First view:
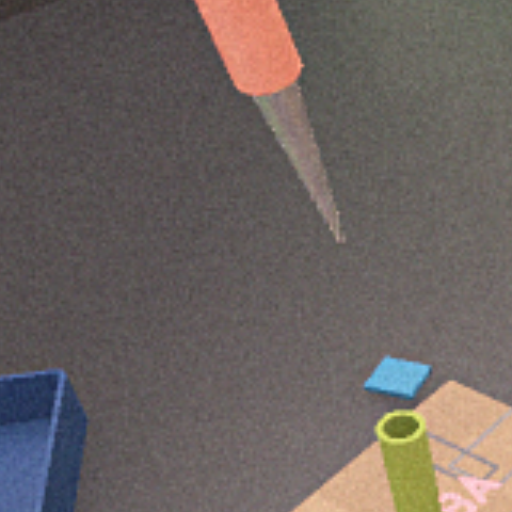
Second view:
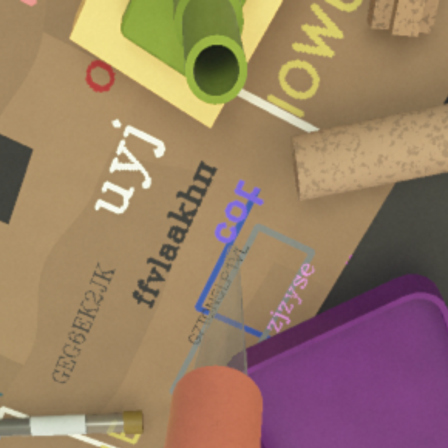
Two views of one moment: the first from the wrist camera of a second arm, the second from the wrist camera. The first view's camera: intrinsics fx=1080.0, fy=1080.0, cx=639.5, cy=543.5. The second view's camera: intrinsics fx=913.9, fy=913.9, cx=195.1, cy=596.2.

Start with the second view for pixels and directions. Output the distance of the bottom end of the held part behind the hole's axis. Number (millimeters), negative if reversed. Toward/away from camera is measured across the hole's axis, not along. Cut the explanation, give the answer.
11.4
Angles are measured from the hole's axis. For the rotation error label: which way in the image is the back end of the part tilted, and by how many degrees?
Left, 8°
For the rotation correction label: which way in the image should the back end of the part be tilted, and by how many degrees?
Right, 8°
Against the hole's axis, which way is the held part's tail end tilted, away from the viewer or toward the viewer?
Away
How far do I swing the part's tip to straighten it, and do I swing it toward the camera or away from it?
6°, away from the camera
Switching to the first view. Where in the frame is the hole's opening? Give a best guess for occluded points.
x=400, y=426
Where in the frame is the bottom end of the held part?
x=341, y=240
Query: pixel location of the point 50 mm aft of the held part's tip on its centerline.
x=255, y=44
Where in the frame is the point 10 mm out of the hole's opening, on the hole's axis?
x=395, y=400
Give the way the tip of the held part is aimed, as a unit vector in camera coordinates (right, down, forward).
[0.13, 0.57, 0.81]
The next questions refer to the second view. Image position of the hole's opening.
x=216, y=70
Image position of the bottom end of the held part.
x=233, y=249
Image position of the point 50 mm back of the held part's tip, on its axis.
x=214, y=430
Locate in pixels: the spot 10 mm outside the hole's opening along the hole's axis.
x=218, y=83
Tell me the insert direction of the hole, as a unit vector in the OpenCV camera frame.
[-0.03, -0.70, 0.71]
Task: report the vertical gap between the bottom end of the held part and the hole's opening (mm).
70.4 mm
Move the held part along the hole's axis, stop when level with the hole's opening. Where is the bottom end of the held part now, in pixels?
x=216, y=123
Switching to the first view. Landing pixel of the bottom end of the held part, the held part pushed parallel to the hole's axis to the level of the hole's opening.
x=390, y=452
